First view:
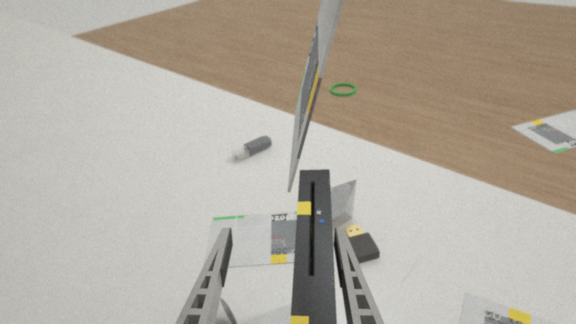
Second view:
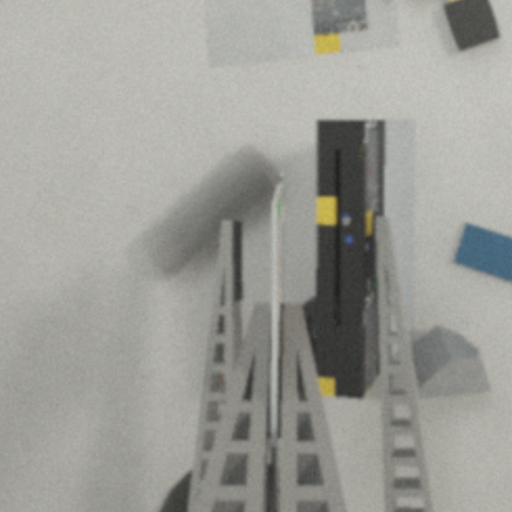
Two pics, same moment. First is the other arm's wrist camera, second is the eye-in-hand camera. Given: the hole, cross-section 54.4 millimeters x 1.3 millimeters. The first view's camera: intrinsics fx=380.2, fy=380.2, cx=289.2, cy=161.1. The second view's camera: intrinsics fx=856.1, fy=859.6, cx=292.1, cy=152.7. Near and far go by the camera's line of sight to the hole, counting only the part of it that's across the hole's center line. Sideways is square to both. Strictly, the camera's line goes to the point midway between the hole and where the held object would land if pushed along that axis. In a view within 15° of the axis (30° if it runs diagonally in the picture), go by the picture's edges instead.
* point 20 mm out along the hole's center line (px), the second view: (320, 248)
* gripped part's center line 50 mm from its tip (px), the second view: (278, 319)
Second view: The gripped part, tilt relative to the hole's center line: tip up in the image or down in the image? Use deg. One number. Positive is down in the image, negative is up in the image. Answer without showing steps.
-8
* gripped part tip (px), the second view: (282, 274)
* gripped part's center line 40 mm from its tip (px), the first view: (322, 29)
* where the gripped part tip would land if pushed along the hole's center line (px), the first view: (300, 228)
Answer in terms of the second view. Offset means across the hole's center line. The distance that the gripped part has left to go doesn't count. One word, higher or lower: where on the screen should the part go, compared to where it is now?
higher
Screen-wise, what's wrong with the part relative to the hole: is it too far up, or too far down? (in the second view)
It's too far down on the screen.
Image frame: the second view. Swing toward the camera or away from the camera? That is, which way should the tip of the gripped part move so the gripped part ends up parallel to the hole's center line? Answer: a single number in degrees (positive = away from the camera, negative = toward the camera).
-14
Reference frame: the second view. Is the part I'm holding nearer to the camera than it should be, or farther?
It's farther than it should be.
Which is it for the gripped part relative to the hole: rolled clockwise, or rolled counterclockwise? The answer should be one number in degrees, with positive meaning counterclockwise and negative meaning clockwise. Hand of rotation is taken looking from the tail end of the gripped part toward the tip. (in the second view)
0
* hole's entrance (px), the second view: (336, 239)
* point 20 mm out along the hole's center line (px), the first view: (309, 184)
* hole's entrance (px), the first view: (312, 221)
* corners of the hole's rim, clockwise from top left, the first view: (311, 183), (313, 183), (313, 272), (309, 272)
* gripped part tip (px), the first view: (293, 143)
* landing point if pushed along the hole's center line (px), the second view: (321, 251)
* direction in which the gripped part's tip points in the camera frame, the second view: [0.00, -0.04, 1.00]
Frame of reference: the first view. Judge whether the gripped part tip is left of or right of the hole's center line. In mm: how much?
left, 5 mm
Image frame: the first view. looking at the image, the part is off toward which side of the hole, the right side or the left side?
the left side
